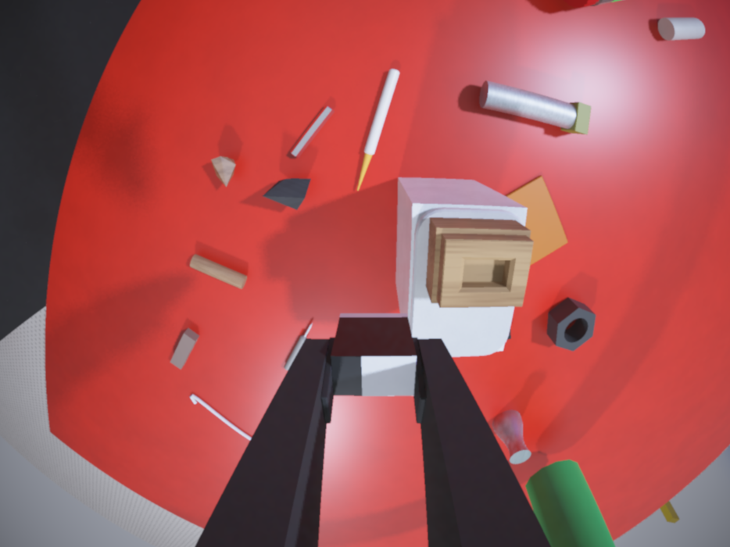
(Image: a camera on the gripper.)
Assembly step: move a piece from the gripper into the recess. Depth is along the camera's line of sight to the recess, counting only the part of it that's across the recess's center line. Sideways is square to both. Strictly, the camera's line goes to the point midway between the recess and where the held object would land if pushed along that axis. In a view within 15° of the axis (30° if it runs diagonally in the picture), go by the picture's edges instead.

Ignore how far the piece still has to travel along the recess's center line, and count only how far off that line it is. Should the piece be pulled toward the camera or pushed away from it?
pushed
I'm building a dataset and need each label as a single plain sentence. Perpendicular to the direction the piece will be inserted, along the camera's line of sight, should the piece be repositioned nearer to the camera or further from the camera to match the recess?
It should be repositioned further from the camera.
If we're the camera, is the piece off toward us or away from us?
toward us
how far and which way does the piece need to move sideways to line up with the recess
39.0 mm right
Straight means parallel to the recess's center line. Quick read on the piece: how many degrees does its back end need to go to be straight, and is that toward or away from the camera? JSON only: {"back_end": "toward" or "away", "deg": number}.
{"back_end": "away", "deg": 5.6}
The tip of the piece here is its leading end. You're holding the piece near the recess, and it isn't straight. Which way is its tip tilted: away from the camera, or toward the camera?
away
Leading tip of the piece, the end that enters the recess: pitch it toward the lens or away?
Toward the lens
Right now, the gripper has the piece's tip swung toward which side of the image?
Left
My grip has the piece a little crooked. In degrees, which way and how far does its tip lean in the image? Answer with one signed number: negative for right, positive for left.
2.4°
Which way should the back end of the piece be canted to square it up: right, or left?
It should be canted left.
